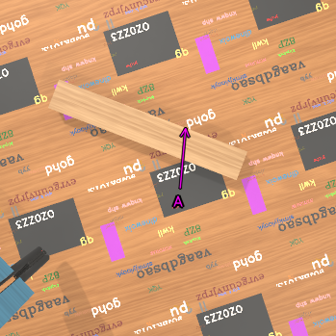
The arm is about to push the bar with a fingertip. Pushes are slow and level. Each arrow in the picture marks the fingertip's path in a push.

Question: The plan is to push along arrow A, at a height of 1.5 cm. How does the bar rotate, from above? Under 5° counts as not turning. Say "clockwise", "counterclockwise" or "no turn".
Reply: counterclockwise

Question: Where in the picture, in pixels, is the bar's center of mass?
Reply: [148, 130]

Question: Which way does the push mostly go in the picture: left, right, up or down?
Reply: up

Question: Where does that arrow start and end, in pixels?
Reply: From [180, 188] to [185, 128]
